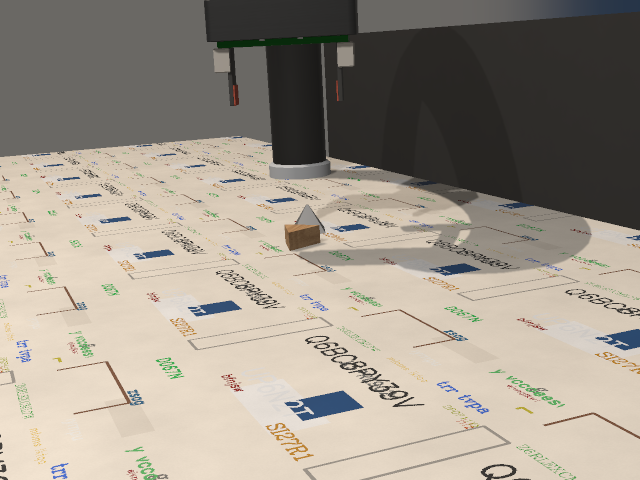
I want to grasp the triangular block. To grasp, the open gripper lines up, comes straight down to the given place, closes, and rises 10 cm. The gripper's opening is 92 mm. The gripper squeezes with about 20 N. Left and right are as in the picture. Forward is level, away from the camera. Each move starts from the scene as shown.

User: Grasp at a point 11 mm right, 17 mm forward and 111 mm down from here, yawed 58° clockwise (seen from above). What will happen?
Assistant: A finger catches its edge, and pushes it aside.

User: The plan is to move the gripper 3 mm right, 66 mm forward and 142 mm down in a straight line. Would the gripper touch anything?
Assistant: Yes

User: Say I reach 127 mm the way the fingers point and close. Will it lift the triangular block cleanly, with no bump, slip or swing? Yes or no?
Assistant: Yes

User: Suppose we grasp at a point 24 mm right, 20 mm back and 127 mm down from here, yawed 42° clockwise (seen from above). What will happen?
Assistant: A finger hits the triangular block on the way in.

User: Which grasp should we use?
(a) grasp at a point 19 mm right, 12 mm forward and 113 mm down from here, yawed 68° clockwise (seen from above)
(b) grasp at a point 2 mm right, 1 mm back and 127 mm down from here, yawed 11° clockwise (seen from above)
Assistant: (b)

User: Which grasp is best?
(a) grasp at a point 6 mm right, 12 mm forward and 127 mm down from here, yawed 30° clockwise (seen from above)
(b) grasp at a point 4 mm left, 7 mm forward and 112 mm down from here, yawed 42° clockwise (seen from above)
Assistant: (a)

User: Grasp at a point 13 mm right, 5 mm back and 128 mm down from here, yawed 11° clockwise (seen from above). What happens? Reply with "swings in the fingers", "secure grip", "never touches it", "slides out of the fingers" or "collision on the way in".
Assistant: secure grip

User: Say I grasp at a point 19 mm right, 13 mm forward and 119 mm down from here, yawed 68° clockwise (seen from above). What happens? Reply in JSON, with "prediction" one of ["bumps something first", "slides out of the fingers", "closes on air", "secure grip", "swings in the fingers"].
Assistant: {"prediction": "bumps something first"}

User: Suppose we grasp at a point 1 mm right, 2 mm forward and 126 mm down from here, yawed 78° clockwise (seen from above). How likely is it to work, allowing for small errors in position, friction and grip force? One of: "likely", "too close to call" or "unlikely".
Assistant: too close to call
